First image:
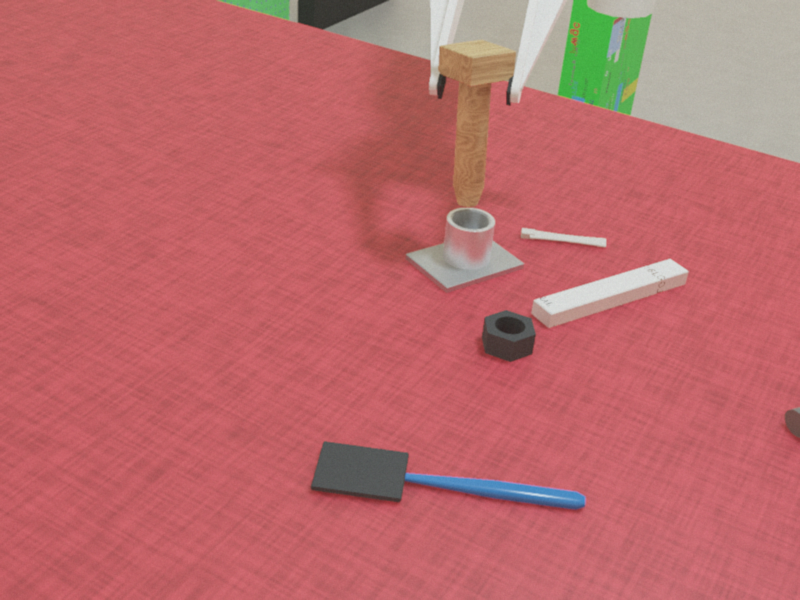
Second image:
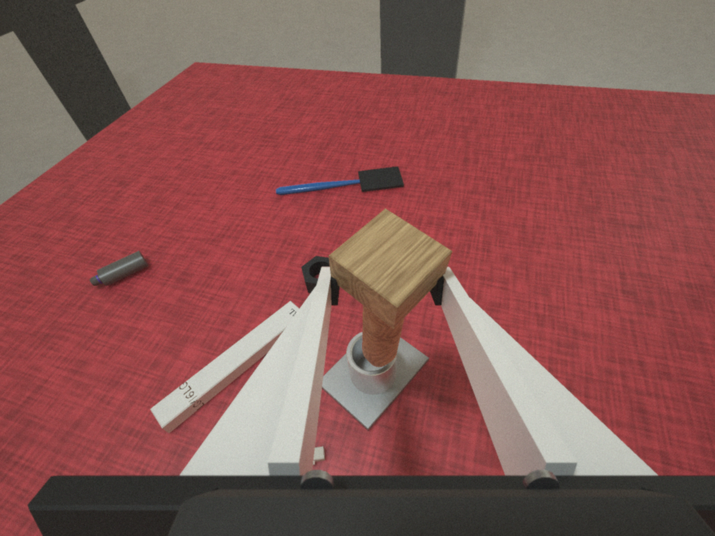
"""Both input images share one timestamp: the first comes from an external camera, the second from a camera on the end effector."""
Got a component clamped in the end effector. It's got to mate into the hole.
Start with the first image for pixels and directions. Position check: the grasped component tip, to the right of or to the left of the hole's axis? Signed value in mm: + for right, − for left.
-3.2
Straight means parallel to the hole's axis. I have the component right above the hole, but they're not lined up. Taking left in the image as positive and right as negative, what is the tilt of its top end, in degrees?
3°
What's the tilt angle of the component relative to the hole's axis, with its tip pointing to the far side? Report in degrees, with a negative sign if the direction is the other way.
-6
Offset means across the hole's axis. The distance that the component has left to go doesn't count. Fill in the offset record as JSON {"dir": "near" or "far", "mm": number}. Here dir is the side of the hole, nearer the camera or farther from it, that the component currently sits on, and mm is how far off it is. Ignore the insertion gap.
{"dir": "far", "mm": 7.0}
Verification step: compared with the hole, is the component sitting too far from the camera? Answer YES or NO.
YES
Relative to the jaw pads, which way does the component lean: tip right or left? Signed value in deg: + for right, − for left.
0
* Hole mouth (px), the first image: (471, 219)
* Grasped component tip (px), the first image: (467, 203)
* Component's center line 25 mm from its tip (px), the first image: (470, 162)
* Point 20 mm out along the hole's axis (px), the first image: (474, 188)
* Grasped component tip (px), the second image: (378, 356)
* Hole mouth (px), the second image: (371, 351)
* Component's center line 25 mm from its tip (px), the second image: (381, 336)
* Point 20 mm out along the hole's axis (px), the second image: (370, 333)
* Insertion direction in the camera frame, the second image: [0.07, 0.65, 0.76]
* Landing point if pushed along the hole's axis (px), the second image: (379, 362)
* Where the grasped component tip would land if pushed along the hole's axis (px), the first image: (466, 212)
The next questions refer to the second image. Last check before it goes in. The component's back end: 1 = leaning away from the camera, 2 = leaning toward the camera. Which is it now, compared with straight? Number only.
2
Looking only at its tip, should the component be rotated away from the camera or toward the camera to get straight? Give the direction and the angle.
Toward the camera, 5°
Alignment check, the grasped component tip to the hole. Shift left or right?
Left
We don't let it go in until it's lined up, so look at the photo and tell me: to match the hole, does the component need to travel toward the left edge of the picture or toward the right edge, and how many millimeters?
Toward the left edge, 3.8 mm
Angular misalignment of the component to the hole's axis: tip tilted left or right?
Left
